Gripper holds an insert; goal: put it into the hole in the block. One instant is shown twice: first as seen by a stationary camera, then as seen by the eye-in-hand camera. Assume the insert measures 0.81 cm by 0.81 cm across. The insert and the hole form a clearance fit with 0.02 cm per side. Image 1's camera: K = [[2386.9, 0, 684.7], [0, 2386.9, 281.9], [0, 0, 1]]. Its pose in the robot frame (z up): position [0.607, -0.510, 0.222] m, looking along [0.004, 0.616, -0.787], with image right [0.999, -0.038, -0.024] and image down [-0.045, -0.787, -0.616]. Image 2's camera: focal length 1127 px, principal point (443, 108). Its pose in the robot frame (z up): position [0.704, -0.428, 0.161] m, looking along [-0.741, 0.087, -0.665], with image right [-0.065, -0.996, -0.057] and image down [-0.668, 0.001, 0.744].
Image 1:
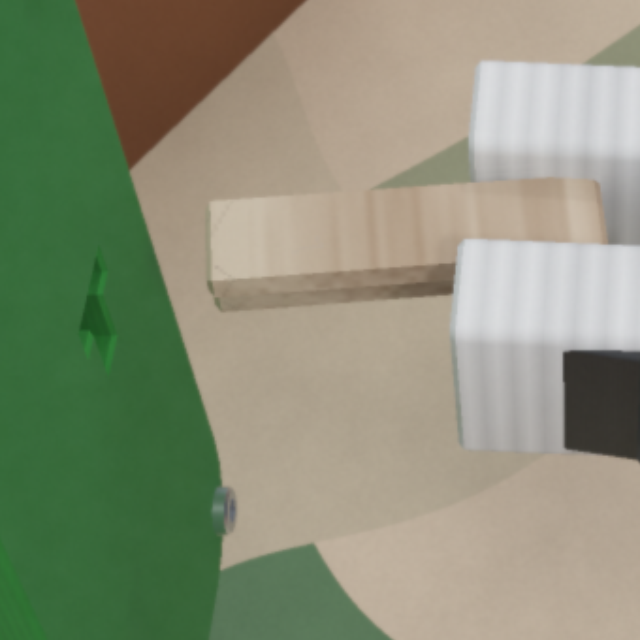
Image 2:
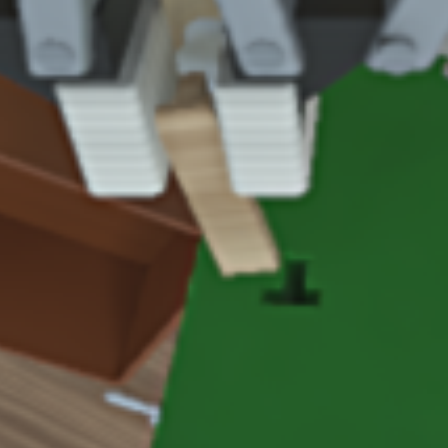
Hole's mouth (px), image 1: (101, 322)
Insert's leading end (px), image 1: (210, 269)
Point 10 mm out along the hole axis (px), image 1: (221, 323)
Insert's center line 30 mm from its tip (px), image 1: (570, 242)
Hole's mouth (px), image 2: (294, 279)
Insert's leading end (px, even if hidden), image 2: (254, 252)
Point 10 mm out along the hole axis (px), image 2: (287, 241)
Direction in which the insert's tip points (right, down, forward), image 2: [0.16, 0.72, 0.68]
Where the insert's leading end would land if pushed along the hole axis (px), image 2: (261, 283)
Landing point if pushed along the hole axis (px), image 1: (108, 269)

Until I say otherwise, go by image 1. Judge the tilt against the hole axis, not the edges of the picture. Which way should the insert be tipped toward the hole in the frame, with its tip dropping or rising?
rising

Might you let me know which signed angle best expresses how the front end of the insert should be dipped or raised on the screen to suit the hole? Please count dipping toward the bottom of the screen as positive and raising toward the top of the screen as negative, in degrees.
-5°

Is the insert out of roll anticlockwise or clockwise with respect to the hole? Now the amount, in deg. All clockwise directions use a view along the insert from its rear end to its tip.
Anticlockwise, 3 degrees

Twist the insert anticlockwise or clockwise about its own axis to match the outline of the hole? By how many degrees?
Clockwise, 3 degrees

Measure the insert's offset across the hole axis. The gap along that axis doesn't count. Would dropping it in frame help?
Yes

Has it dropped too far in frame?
No

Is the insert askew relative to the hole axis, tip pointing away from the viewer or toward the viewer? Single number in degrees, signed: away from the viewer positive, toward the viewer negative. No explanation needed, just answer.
-9

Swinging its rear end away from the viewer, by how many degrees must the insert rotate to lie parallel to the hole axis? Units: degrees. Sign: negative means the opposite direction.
-9

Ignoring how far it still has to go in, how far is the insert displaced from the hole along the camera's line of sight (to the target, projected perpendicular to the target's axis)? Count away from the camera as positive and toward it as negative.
+2.1 mm

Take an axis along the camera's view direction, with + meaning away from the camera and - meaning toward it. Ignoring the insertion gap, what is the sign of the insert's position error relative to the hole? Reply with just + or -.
+

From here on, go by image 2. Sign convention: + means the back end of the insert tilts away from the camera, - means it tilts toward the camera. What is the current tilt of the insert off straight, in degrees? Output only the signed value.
+7

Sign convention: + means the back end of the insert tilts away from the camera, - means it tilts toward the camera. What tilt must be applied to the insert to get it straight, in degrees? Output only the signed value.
-7

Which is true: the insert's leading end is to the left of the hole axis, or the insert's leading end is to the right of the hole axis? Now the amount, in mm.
Left, 4.9 mm

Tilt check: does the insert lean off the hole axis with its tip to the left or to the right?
Right
